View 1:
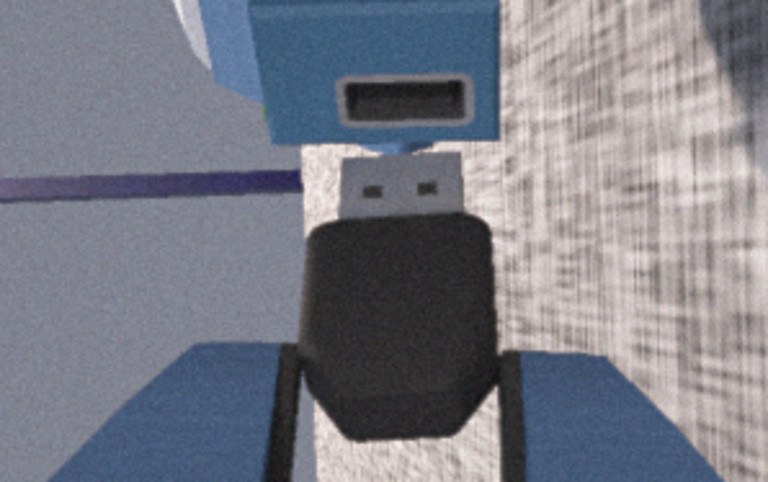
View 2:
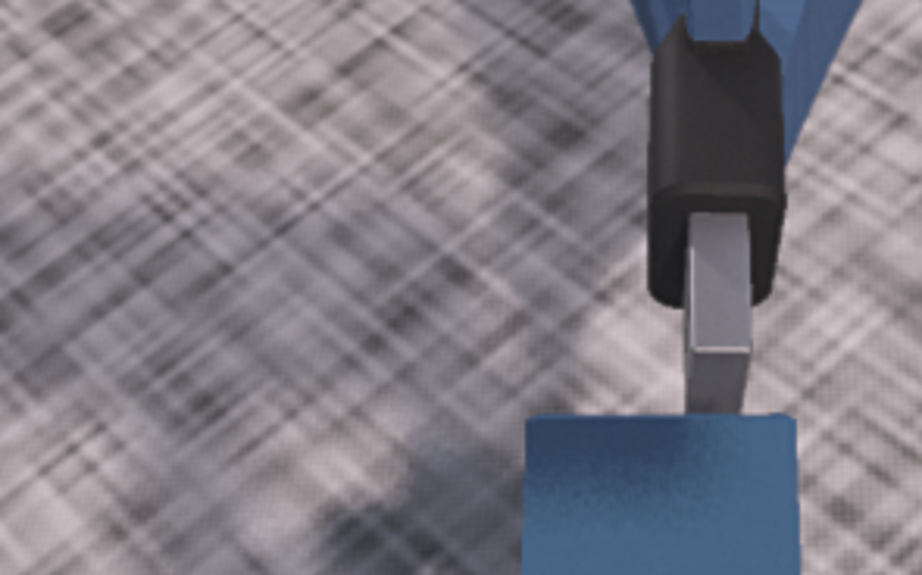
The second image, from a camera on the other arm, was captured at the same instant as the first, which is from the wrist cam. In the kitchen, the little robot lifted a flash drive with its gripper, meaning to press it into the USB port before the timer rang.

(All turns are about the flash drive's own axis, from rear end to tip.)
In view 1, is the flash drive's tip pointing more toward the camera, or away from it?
Away
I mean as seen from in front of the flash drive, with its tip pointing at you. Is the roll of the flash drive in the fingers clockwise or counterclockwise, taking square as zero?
Clockwise
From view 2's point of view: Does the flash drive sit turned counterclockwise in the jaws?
No
